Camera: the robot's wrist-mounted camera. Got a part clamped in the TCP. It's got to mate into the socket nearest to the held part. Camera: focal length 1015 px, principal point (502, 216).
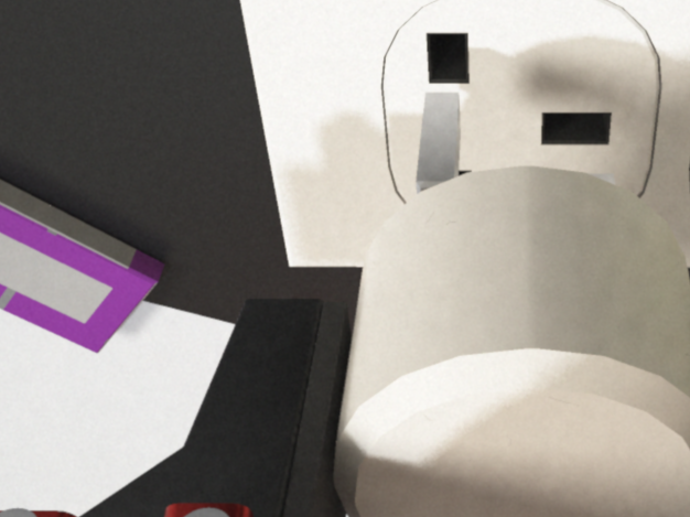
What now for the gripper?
It's lined up and straight, so push it straight in.
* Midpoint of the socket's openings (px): (520, 128)
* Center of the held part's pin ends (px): (521, 183)
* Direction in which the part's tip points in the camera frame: [0.00, -0.64, 0.76]
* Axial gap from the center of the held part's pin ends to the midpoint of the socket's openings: 12.1 mm
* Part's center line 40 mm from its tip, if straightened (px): (525, 440)
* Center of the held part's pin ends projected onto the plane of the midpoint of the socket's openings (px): (520, 128)
